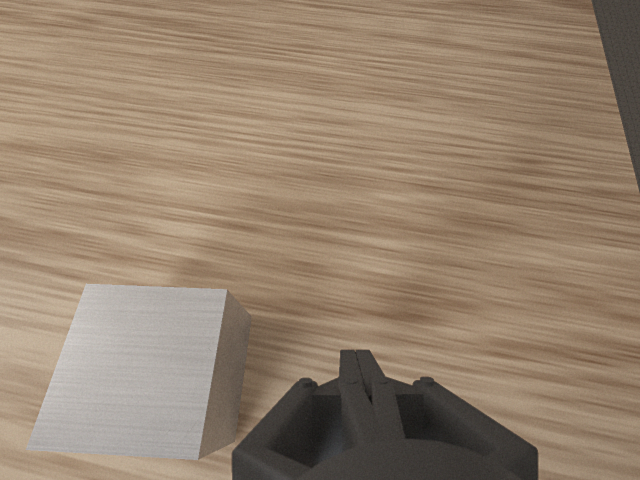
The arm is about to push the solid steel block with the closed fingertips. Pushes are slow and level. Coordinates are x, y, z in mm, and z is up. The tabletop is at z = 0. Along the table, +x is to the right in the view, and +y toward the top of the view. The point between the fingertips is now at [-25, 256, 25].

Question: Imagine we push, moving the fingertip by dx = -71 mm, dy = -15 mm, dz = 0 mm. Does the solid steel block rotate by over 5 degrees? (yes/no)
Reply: yes

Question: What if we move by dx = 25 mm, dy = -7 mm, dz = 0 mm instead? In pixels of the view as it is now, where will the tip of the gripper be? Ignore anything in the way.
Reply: [413, 392]

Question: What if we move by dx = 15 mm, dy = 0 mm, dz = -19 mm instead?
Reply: [381, 377]

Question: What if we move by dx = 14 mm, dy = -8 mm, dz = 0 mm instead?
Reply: [387, 394]

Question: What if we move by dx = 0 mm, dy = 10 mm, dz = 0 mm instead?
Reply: [354, 351]

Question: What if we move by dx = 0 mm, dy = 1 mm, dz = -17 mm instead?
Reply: [352, 375]
